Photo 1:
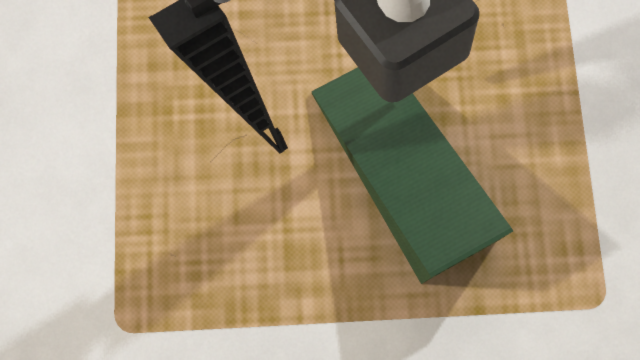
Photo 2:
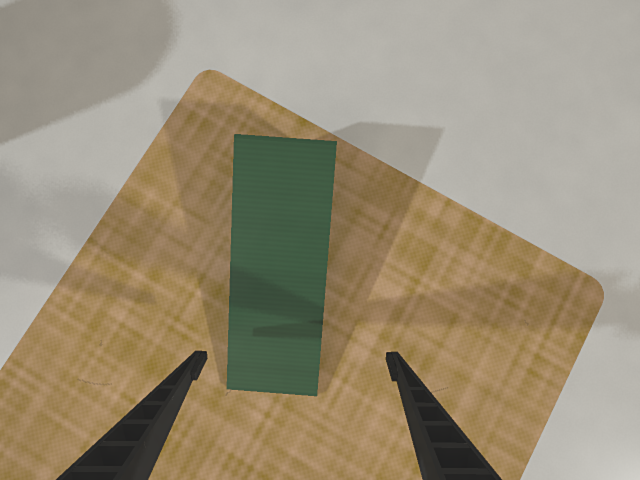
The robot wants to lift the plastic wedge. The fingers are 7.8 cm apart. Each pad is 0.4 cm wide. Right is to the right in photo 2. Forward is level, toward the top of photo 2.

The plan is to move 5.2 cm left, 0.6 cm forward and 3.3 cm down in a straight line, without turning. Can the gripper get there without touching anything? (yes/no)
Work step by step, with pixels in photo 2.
Path of the gripper's tip: [296, 354] to [204, 330]
Height above the table: 2.5 cm to -0.7 cm
After 3.4 cm, a finger hits the plastic wedge at [321, 338].
Answer: no
